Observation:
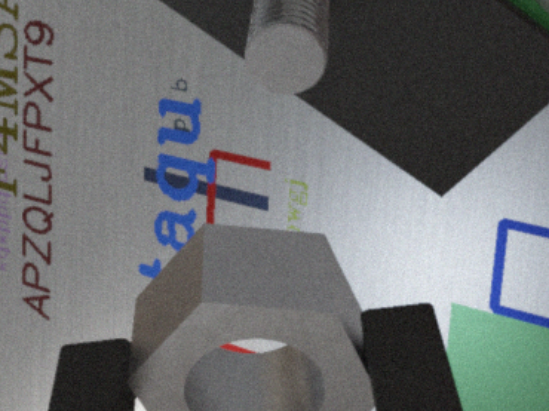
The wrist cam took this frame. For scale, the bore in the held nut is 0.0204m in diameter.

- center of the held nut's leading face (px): (251, 306)
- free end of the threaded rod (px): (285, 60)
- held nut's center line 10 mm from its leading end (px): (253, 354)
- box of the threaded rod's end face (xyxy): [246, 26, 324, 93]
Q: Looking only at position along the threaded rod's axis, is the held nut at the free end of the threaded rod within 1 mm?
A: no
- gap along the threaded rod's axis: 78 mm
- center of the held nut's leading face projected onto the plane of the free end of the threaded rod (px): (280, 61)
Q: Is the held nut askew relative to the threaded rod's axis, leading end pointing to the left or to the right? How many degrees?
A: left, 6 degrees
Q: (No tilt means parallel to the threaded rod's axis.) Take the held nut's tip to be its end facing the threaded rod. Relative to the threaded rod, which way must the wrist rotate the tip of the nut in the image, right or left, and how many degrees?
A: Right, 6 degrees
